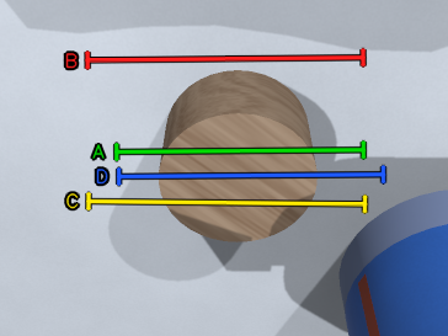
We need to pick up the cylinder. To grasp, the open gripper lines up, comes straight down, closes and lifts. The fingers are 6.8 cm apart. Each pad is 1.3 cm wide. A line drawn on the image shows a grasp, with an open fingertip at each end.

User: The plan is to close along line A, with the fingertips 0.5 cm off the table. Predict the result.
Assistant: It's held firmly, and lifts cleanly.
